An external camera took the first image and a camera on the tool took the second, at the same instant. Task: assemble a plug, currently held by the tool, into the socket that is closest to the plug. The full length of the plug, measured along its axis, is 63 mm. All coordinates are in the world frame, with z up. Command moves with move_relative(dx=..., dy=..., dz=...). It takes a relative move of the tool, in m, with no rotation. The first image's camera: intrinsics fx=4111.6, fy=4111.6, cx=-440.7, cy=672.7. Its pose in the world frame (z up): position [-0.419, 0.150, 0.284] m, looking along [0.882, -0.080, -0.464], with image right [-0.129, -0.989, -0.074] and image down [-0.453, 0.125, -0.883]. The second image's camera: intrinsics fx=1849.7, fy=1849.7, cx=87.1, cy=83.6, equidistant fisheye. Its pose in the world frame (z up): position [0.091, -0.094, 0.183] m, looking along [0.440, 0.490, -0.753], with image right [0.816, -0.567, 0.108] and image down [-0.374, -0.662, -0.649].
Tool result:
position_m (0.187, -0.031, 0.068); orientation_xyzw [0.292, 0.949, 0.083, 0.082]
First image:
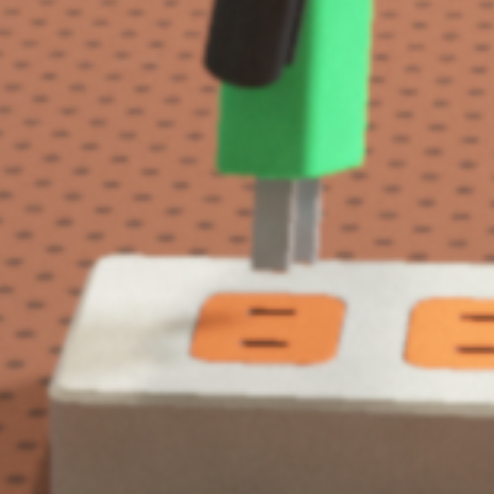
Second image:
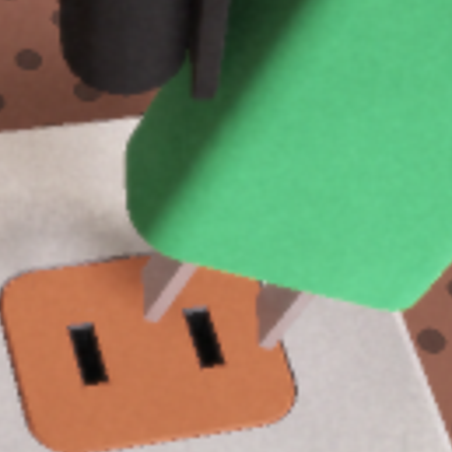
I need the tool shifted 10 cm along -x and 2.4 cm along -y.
move_relative(dx=-0.100, dy=-0.024, dz=0.000)
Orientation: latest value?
[0.292, 0.949, 0.083, 0.082]
